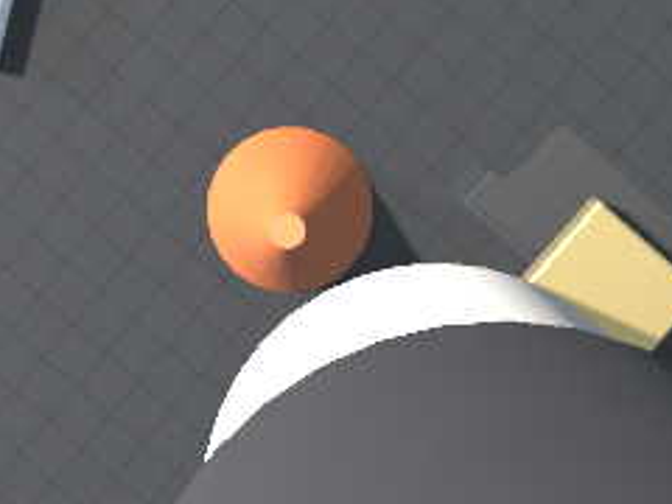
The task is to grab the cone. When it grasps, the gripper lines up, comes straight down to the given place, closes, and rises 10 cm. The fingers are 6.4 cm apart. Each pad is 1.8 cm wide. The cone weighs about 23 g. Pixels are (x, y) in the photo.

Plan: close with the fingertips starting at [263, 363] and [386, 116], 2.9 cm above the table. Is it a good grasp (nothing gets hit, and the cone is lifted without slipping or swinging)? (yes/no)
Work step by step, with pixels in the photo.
Way in: clear.
The fingers overlap it by 1.7 cm from their tips.
Width at the pads: 1.9 cm
Once gripped, the pads press on it about 20° from head-on.
Weight: about 23 g
Center of mass: [289, 215], 0.5 cm horizontally from the middle of where it's gripped
The pads can hold that.
Answer: yes
